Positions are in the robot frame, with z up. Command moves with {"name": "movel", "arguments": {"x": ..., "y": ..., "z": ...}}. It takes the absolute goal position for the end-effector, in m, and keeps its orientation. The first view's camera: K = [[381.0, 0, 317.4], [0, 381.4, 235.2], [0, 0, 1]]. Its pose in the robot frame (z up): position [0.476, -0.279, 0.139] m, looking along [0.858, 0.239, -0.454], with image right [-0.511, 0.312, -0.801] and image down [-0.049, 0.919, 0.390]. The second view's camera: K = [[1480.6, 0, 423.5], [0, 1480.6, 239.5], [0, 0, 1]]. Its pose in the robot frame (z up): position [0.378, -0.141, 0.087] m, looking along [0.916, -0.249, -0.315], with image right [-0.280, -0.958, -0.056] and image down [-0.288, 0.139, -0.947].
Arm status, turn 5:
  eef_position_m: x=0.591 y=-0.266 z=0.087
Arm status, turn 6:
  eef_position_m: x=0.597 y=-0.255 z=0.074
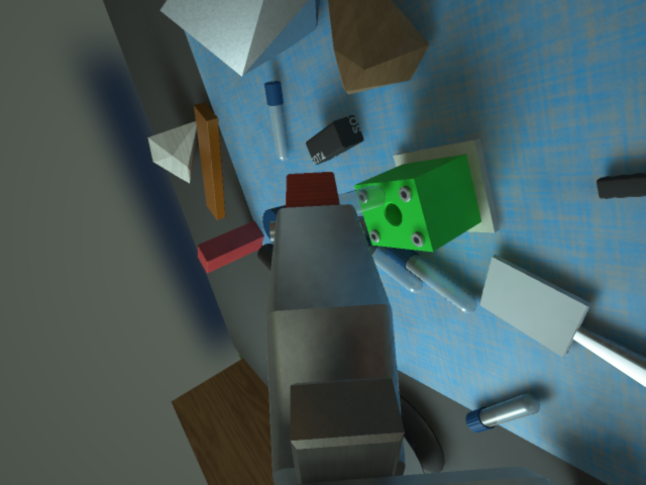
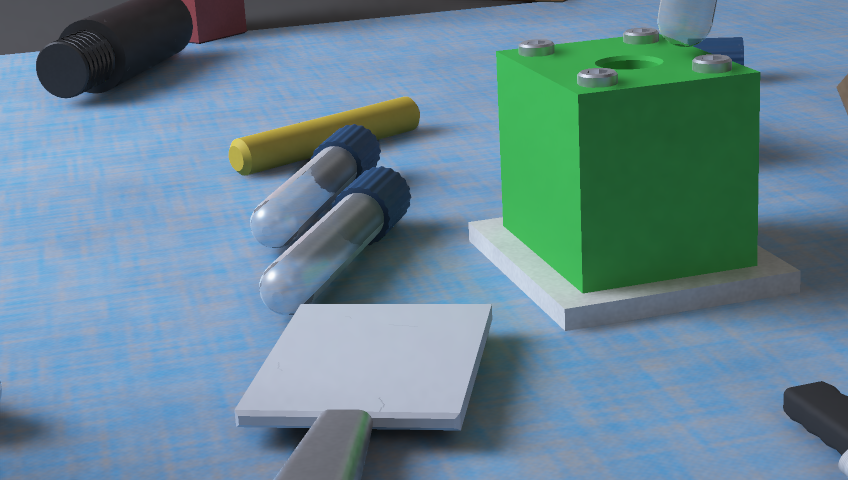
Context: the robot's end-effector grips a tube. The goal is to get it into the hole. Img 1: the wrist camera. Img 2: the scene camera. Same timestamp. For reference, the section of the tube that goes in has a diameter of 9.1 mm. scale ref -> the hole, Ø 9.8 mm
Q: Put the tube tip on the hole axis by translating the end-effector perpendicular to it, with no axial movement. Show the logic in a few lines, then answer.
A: Now at x=0.597 y=-0.255 z=0.074
Move by x=-0.001 y=0.010 z=0.000
x: 0.597 - 0.001 = 0.596
y: -0.255 + 0.010 = -0.245
z: 0.074 + 0.000 = 0.074
Answer: {"name": "movel", "arguments": {"x": 0.596, "y": -0.245, "z": 0.074}}
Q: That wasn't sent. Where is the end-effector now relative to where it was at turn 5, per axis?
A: x=0.006 y=0.011 z=-0.013
